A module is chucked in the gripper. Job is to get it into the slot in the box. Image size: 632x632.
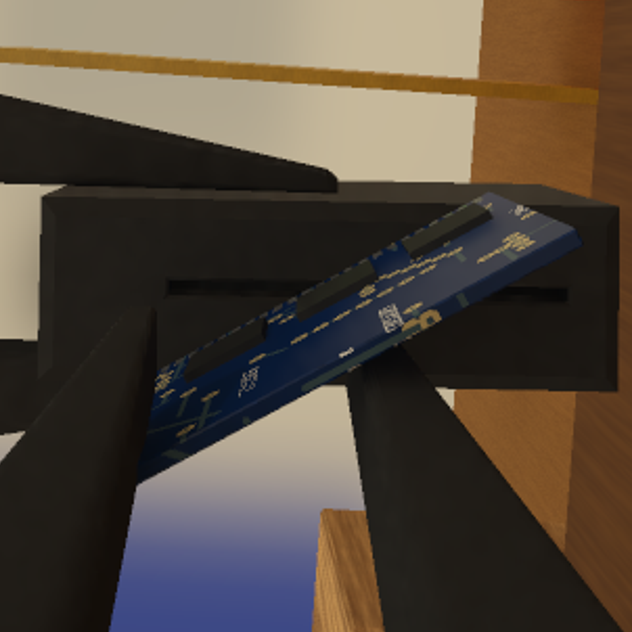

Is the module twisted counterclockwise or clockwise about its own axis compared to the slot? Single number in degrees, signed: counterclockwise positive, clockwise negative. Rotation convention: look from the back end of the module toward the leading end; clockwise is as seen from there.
30
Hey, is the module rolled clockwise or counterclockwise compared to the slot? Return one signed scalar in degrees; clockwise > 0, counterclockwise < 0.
-30
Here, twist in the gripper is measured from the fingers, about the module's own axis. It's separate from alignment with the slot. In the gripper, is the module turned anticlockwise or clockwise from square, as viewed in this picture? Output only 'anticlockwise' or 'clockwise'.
anticlockwise
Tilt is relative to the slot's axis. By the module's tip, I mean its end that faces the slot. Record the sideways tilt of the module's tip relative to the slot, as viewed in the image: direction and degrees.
Right, 2°
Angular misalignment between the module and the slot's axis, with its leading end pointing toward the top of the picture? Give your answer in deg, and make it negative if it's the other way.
0
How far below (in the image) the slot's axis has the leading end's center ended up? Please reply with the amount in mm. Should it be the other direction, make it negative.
-0.1
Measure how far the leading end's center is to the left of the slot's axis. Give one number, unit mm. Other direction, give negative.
6.6
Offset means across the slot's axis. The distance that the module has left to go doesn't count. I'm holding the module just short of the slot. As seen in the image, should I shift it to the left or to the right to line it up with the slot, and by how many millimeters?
To the right, 6.6 mm
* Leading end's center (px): (315, 292)
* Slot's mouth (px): (368, 292)
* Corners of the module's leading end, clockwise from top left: (141, 379), (485, 193), (491, 205), (147, 390)
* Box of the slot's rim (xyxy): [170, 280, 567, 303]
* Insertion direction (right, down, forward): [0.02, 0.03, 1.00]
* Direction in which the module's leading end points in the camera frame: [0.05, 0.04, 1.00]
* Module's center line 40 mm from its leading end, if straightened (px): (336, 358)
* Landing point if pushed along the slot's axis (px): (315, 291)
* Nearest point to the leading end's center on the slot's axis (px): (368, 293)
